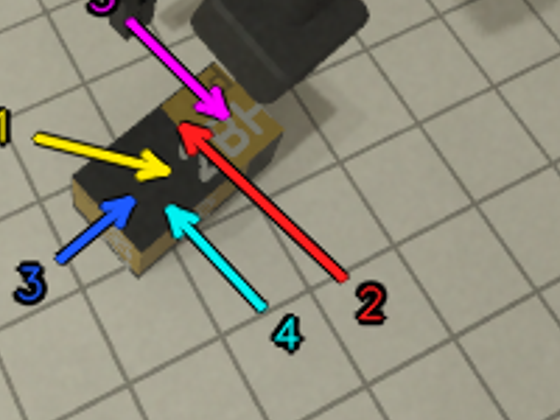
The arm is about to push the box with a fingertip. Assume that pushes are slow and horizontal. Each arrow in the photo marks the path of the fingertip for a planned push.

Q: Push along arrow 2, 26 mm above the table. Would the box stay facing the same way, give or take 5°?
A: No.
